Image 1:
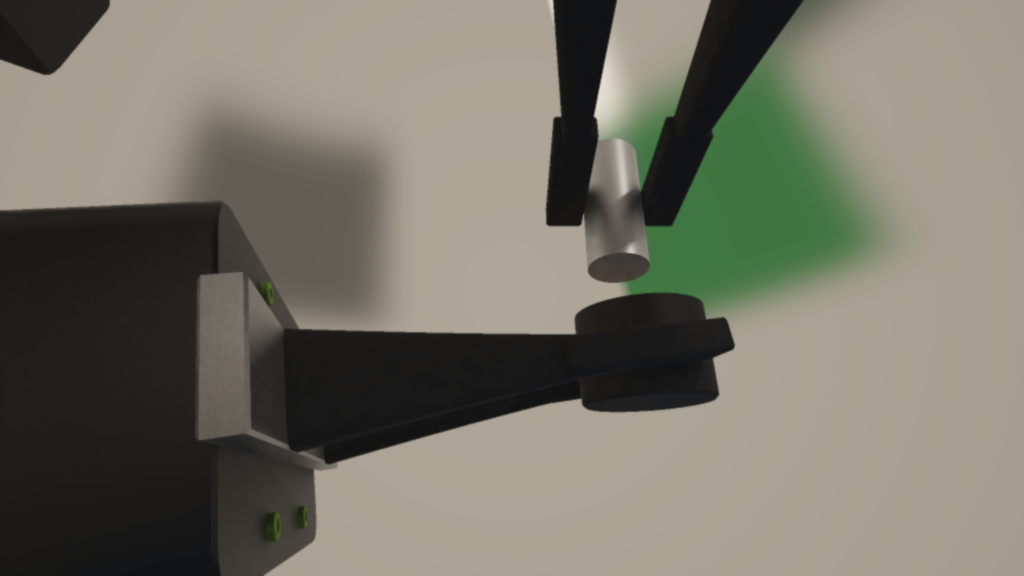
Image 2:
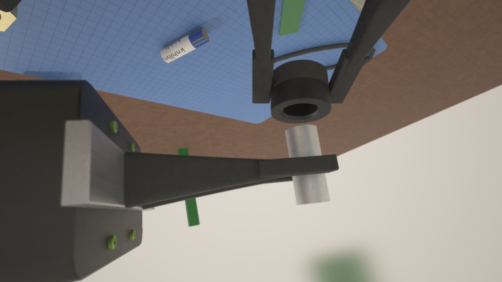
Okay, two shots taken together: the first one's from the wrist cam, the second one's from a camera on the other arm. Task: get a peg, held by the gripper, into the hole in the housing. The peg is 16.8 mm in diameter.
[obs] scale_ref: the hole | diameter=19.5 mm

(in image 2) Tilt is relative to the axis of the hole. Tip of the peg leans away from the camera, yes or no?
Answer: No
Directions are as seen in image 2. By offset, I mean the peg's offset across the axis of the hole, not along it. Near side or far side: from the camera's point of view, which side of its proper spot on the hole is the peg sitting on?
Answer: Near side
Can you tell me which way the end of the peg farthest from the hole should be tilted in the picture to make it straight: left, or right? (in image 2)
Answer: Left
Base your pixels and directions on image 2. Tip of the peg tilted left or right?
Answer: Left
